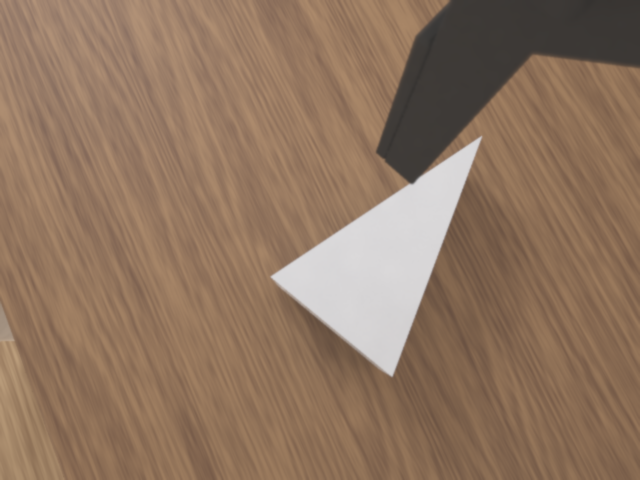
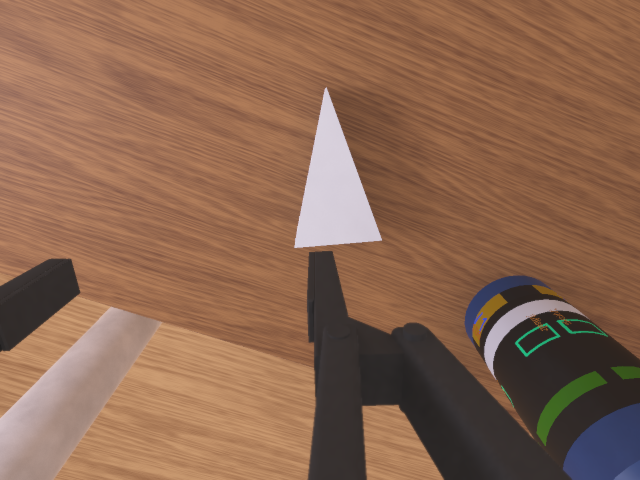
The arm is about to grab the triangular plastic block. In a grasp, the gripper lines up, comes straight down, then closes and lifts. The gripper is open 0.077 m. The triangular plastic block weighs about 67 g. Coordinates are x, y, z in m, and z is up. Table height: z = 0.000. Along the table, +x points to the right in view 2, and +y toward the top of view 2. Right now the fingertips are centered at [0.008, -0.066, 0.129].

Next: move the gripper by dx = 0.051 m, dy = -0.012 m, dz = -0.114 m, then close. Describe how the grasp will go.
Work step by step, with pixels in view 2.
Open fingertips: [270, 214] and [394, 211]
Their height above the table: 0.015 m
Way in: clear.
The fingers overlap it by 0.018 m from their tips.
Width at the pads: 0.046 m
Once gripped, the pads press on it about 15° from head-on.
Weight: about 67 g
Center of mass: [333, 190], 0.015 m horizontally from the middle of where it's gripped
The pads can hold that.
Answer: It's held firmly, and lifts cleanly.
